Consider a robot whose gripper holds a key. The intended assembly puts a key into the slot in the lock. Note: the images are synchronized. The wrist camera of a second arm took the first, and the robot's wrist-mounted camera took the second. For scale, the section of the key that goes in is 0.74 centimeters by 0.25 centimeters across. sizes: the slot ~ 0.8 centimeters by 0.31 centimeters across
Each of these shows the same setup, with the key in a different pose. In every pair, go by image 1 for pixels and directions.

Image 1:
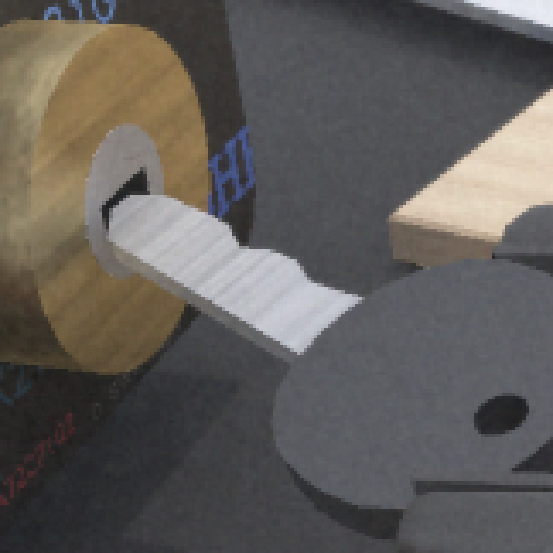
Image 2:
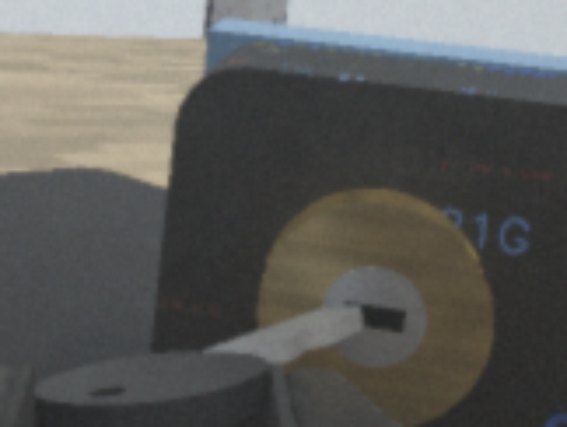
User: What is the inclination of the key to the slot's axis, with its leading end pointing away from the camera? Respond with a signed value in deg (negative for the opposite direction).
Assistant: 25
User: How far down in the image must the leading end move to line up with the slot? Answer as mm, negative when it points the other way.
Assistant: -1.0
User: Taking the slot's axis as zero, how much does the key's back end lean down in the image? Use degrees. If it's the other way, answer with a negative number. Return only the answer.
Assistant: 15
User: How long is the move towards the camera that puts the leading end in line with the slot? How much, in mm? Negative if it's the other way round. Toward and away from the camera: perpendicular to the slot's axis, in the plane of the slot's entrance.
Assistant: -2.4
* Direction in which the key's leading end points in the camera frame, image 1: [-0.64, -0.37, 0.67]

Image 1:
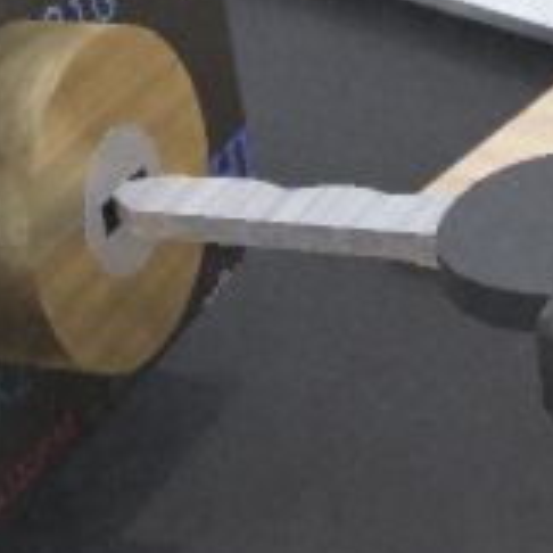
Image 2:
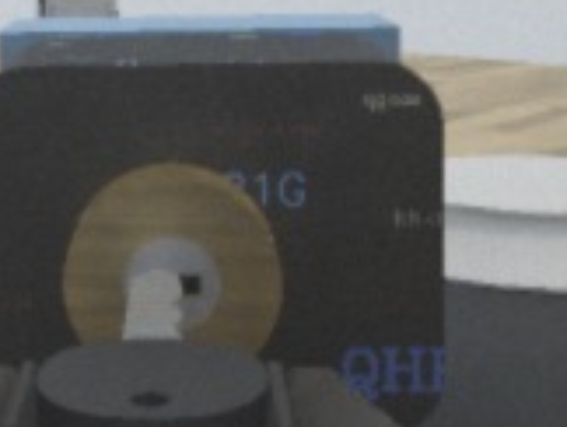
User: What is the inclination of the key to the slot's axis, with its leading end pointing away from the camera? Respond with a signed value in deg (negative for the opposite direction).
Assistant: 0
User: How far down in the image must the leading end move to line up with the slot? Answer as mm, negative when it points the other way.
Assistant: 0.1
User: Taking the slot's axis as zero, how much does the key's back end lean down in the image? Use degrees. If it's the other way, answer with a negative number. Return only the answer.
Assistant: 0
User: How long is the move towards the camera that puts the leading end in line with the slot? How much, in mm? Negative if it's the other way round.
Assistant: -2.0
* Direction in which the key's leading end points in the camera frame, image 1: [-0.93, -0.11, 0.36]

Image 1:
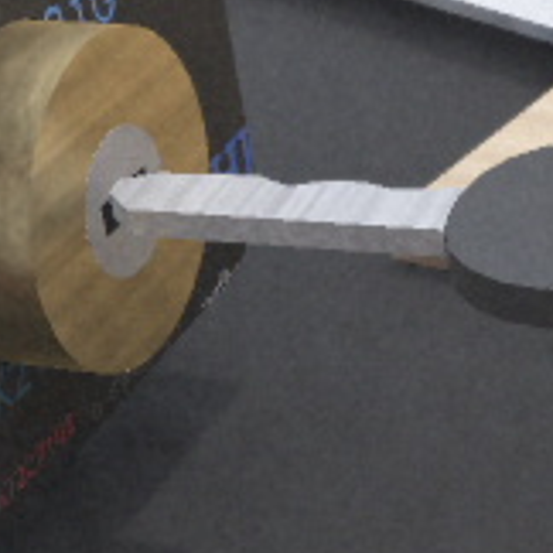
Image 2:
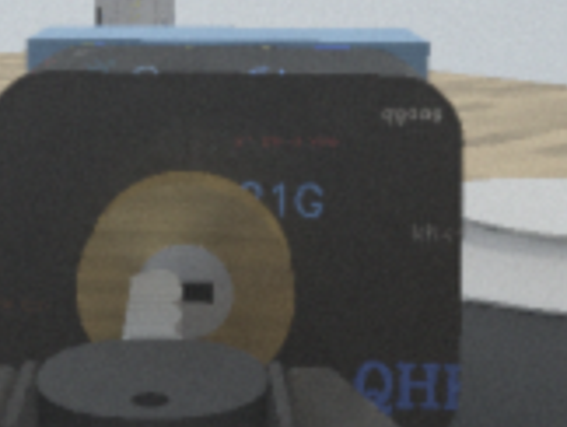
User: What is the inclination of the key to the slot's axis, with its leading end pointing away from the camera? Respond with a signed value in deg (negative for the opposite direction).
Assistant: -2
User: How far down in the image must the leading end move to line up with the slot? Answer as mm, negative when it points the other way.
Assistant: 0.2
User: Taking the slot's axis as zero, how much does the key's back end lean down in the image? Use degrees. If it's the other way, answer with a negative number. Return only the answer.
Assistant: -1
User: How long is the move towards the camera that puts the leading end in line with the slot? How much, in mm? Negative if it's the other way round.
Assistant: -4.0
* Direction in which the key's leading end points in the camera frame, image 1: [-0.94, -0.09, 0.32]
